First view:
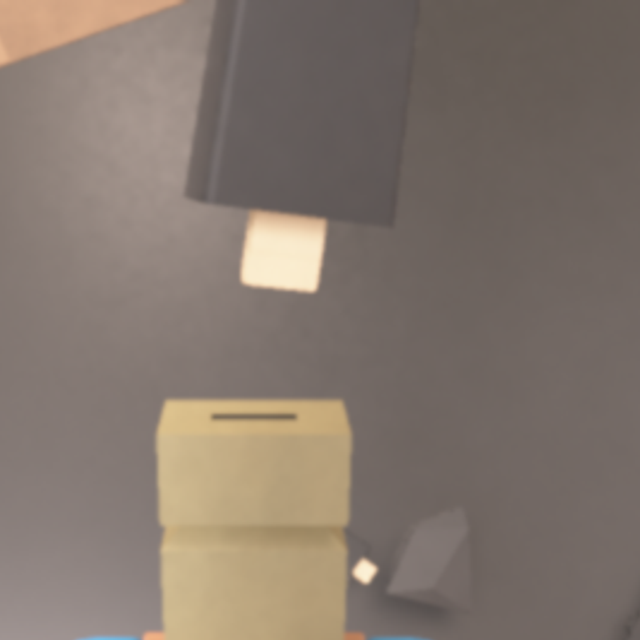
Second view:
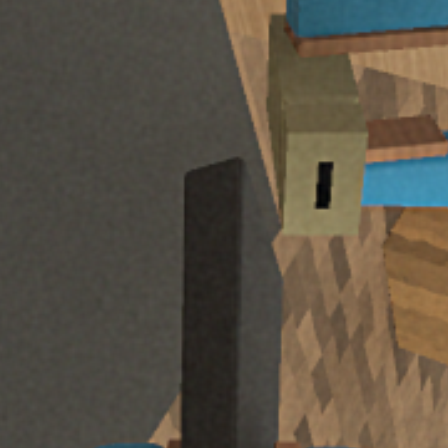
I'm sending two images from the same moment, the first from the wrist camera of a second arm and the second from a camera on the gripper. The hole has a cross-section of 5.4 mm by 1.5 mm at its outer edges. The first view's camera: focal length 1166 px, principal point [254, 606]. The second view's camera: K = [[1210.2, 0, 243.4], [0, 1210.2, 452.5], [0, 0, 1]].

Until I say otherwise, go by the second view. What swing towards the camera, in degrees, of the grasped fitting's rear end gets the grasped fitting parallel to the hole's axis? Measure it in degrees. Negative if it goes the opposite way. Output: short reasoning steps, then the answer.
If it were straight, the grasped fitting would be seen about 33° from end-on
It's seen about 25° from end-on
Its rear end leans 33 - 25 = 8° closer to the camera, so its tip points farther from the camera
So: -8

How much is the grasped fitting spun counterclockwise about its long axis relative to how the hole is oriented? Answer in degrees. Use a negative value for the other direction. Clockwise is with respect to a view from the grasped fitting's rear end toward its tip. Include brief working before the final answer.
Across its tip, its midline runs from [229, 210] to [241, 206]
Matched to the hole, that would run from [229, 208] to [241, 208]
So it's rolled about 18° counterclockwise
So: +18

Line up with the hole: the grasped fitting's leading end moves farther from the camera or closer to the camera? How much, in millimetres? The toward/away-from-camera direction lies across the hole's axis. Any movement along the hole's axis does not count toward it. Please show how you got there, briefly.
The second view: tip at [235, 208], hole at [324, 185]
The first view: tip at [278, 286], hole at [254, 416]
Let g be the gap along the axis, d the offset away from the second view's camera, and s the offset to the right in the second view
s ≈ -8.7 mm
In the second view it looks 0.4 mm out along the axis: 0.53 g + 0.84 d + 0.06 s = 0.4
In the first view it looks 8.7 mm out along the axis: 0.96 g - 0.04 d - 0.26 s = 8.7
Solving: g = 6.6 mm, d = -3.1 mm
So: Farther, 3.1 mm

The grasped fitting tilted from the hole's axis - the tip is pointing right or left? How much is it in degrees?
Right, 2°
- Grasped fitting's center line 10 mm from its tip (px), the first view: [300, 127]
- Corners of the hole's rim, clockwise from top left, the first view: [211, 413], [296, 413], [297, 420], [210, 420]
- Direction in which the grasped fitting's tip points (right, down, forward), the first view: [-0.14, 0.92, 0.36]
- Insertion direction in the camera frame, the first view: [0.00, 0.91, 0.41]
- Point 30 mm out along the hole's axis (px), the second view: [359, 382]
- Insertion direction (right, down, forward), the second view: [-0.05, -0.69, 0.72]
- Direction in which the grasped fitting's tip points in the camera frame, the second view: [0.00, -0.59, 0.81]
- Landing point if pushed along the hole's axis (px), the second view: [232, 172]
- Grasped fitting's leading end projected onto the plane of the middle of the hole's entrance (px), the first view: [277, 381]
